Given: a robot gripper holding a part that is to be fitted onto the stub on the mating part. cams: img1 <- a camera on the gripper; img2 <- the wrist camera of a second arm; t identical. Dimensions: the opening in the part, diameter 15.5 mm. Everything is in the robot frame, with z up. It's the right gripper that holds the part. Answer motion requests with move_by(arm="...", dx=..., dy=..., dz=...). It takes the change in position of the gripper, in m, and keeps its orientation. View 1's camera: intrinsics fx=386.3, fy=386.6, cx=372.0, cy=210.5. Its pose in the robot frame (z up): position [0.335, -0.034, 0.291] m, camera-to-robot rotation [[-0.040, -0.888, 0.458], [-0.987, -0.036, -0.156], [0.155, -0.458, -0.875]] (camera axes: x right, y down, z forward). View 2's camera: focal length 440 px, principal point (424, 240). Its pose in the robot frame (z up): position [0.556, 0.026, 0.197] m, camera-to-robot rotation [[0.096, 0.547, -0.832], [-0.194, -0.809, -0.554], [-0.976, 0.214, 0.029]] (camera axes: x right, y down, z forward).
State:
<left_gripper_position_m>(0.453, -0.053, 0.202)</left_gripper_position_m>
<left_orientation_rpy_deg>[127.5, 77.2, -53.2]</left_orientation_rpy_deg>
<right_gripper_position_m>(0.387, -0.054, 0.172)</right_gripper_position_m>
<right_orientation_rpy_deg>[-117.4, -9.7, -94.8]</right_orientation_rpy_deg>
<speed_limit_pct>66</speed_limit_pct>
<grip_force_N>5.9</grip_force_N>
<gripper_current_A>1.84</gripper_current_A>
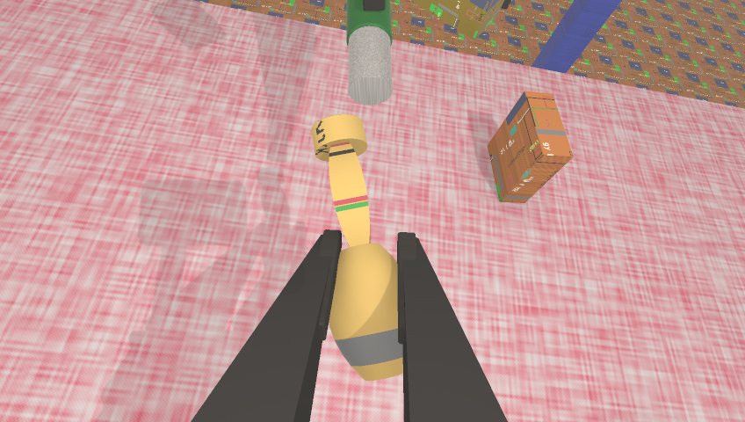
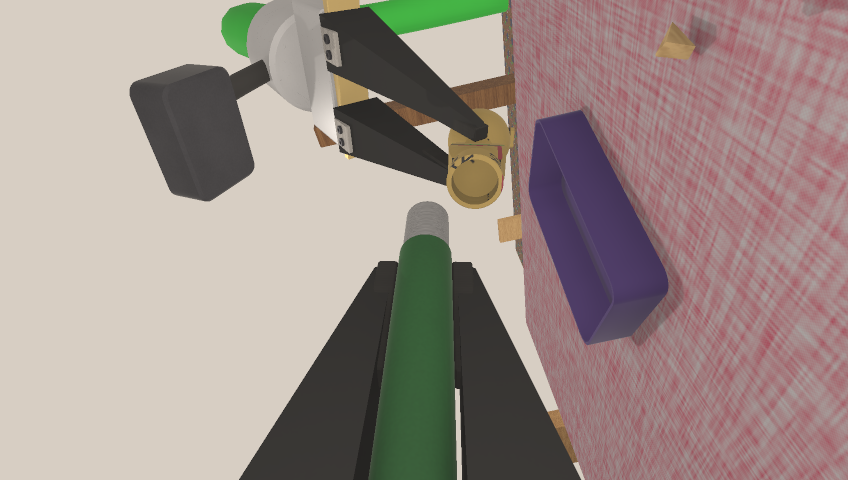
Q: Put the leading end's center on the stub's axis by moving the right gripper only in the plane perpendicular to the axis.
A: move_by(arm="right", dx=-0.002, dy=-0.010, dz=0.017)
